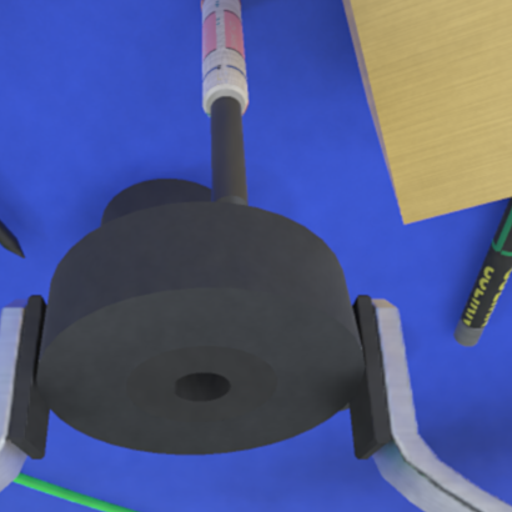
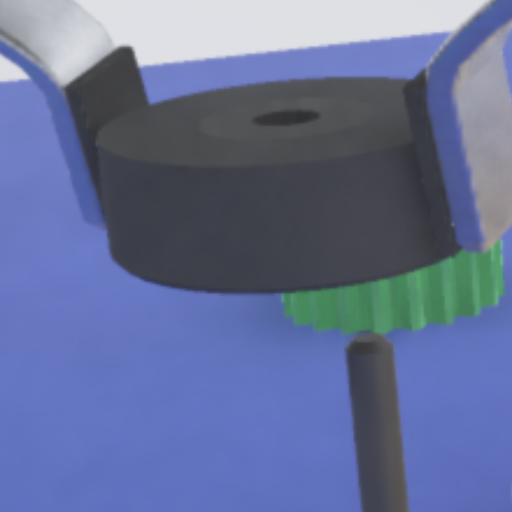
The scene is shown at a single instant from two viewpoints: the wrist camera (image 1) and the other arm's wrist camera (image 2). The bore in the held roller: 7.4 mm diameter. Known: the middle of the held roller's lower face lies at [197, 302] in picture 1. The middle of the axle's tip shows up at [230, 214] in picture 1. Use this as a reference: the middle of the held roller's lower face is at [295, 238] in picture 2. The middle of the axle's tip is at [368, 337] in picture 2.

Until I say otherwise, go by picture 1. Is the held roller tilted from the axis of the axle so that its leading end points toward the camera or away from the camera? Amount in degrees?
Toward, 1°
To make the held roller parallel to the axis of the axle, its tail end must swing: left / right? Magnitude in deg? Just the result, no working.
Left, 2°
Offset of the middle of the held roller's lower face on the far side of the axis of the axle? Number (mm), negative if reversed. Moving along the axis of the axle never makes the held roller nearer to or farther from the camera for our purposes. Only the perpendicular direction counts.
4.8
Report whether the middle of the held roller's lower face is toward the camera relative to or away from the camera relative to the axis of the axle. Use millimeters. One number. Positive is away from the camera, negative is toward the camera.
4.8
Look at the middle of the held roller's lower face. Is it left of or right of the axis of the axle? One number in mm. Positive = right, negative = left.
-5.0
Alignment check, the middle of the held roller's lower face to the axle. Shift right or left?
Right
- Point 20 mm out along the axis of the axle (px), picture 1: [235, 325]
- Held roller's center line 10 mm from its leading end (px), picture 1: [200, 364]
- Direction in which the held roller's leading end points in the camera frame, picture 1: [-0.04, -0.76, 0.65]
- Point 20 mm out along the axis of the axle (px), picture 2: [350, 162]
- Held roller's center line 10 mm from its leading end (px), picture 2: [288, 149]
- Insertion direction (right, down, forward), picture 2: [0.13, 0.95, 0.29]
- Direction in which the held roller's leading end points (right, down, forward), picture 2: [0.10, 0.94, 0.32]
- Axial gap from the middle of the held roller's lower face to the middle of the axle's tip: 12.6 mm
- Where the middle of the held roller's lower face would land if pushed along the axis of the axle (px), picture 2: [307, 347]
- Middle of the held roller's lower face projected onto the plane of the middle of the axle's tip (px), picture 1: [198, 237]
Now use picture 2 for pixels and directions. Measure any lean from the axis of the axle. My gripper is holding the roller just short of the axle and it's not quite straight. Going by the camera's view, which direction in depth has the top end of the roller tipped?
Toward the camera
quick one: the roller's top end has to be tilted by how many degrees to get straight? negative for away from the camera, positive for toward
-2°
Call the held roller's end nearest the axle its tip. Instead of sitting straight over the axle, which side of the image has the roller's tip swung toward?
Left
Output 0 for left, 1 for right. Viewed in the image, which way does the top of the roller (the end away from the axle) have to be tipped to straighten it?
0
